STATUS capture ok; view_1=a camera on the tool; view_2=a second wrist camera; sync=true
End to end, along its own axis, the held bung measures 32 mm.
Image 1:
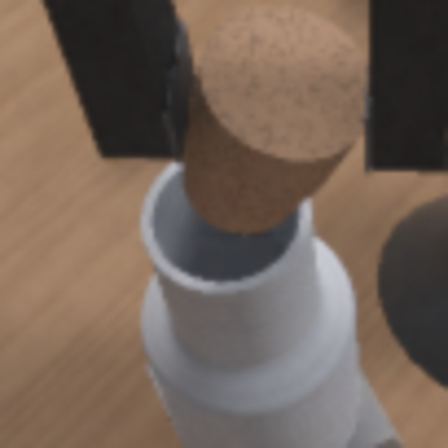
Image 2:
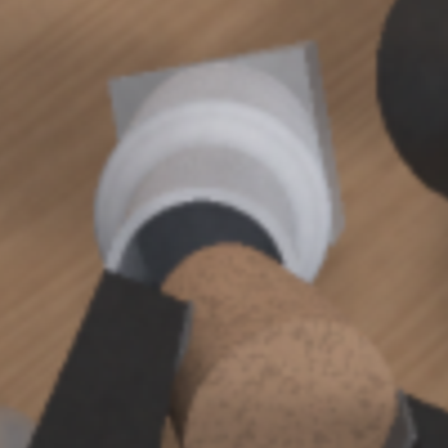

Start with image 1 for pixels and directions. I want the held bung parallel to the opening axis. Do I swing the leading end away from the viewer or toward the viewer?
toward

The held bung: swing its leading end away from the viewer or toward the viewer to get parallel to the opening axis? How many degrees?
toward, 6°

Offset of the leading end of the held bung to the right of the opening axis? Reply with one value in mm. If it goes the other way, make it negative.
3.5

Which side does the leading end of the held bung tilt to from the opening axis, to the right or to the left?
left

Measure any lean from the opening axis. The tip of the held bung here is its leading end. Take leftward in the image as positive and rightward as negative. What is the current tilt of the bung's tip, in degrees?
18°
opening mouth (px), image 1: (226, 215)
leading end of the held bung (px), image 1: (240, 180)
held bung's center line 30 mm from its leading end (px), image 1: (285, 88)
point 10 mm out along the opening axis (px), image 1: (220, 186)
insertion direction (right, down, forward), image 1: [0.00, 0.53, 0.85]
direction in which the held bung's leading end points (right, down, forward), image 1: [-0.31, 0.49, 0.81]
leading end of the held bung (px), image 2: (222, 310)
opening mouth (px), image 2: (201, 285)
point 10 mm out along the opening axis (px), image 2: (198, 306)
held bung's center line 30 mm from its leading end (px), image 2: (287, 417)
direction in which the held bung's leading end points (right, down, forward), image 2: [-0.30, -0.13, 0.95]
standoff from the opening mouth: 10.8 mm
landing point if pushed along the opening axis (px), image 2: (224, 288)
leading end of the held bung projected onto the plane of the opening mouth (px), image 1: (245, 211)

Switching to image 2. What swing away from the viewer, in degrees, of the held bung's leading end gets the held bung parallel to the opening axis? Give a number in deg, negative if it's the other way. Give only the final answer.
5

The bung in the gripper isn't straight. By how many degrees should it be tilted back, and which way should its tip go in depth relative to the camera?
5°, tip away from the camera
